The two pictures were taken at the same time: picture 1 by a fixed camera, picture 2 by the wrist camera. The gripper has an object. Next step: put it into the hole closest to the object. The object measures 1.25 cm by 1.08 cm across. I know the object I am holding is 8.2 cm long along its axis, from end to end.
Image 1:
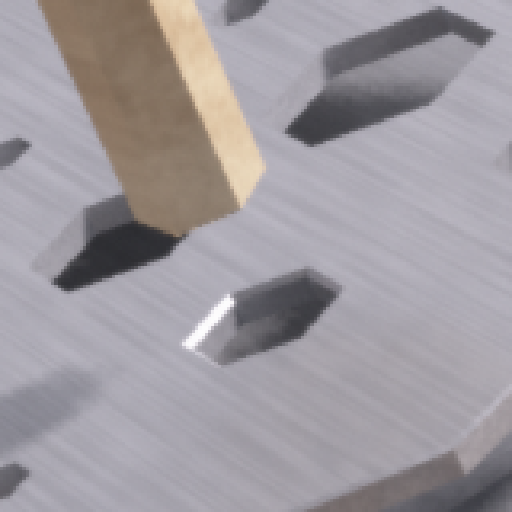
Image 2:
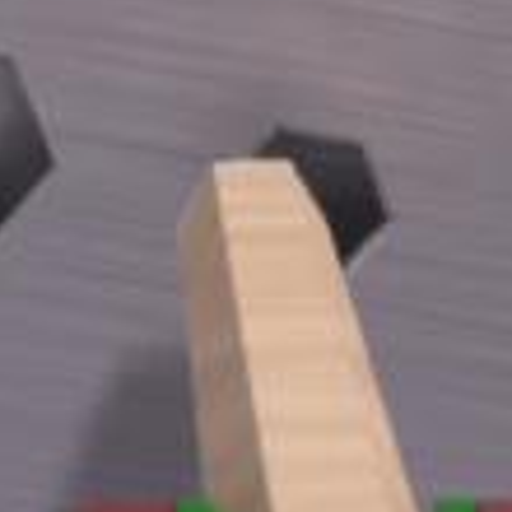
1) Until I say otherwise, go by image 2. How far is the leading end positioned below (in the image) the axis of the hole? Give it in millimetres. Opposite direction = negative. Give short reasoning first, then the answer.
Leading end at (251,223), hole at (306,209)
Gap along the axis ≈ 11.0 mm
Pushed straight in, it lands at (254,190)
Its miss has a component of 18.9 px up in the image
Scale that way ≈ 11.06 px/mm
Offset = 18.9 / 11.06 = 1.7 mm
So: -1.7
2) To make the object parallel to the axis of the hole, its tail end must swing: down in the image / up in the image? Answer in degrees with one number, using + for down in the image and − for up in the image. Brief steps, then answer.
Leading end at (251,223)
50 mm back along its center line: (296,442)
If it were straight, that would be at (228,431)
The difference has a component of 12.0 px down in the image
At about 14.61 px/mm, that's 12.0 / 14.61 = 0.8 mm
Its tail end leans asin(0.8 / 50) = 1° that way, so its leading end points up in the image
So: -1
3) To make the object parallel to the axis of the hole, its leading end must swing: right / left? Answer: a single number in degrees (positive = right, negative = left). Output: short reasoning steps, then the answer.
Leading end at (251,223)
50 mm back along its center line: (296,442)
If it were straight, that would be at (228,431)
The difference has a component of 67.9 px right
At about 15.58 px/mm, that's 67.9 / 15.58 = 4.4 mm
Its tail end leans asin(4.4 / 50) = 5° that way, so its leading end points left
So: 5
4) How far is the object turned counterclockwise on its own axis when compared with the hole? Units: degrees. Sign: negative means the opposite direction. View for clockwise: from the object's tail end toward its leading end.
10
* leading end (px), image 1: (202,196)
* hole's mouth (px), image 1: (263,316)
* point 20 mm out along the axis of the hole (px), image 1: (174,128)
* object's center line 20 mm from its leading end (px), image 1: (119,10)
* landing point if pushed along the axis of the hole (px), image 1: (250,298)
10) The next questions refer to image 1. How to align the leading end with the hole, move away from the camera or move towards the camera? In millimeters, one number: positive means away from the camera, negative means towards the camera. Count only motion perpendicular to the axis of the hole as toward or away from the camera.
-4.8
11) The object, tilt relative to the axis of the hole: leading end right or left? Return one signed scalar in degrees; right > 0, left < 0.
-1
